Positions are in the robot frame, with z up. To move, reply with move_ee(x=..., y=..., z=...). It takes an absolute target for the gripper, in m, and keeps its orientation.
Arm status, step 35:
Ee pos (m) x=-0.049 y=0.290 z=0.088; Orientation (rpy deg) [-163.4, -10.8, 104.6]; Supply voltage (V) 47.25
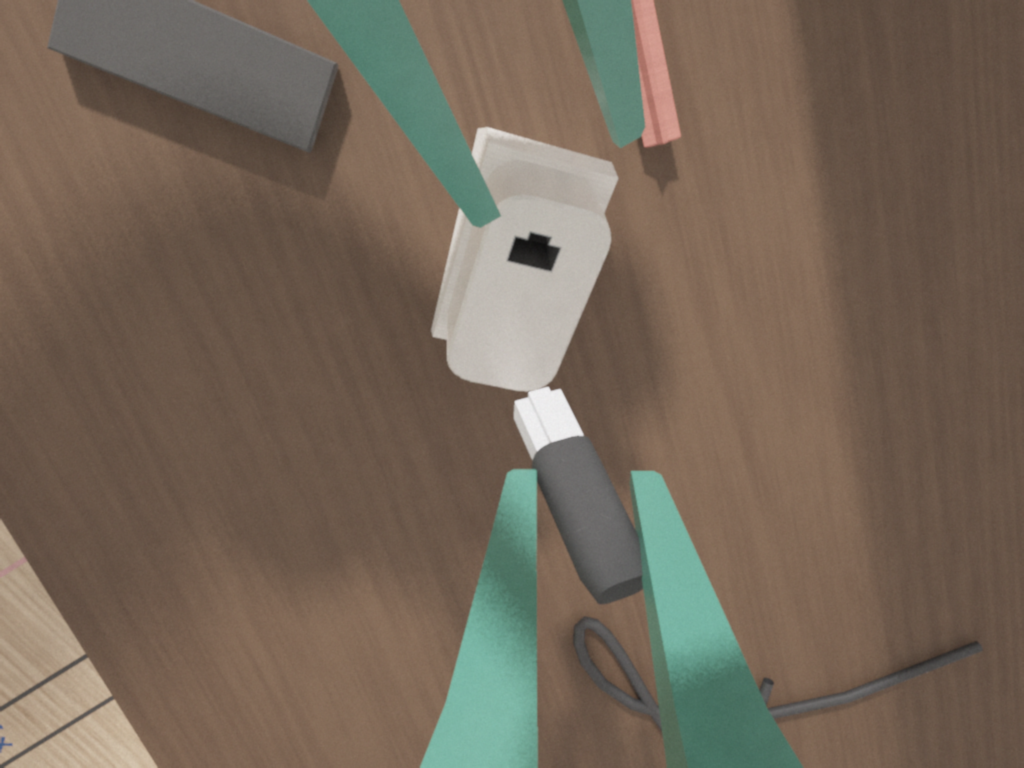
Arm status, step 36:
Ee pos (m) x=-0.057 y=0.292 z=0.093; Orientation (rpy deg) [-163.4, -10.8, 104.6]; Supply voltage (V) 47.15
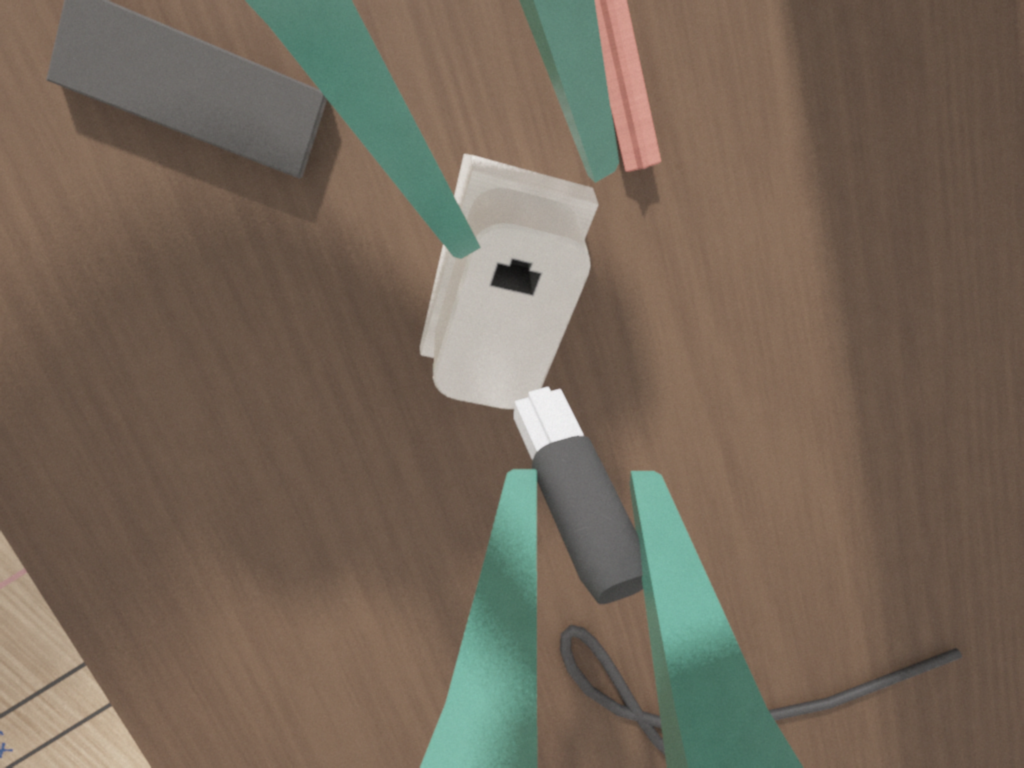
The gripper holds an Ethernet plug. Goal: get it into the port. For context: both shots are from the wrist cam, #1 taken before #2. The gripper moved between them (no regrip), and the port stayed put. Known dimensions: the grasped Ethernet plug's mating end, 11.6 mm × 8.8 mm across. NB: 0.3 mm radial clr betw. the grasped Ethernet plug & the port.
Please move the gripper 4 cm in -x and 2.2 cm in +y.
move_ee(x=-0.097, y=0.314, z=0.093)
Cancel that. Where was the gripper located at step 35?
x=-0.049 y=0.290 z=0.088
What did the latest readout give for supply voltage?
47.15 V
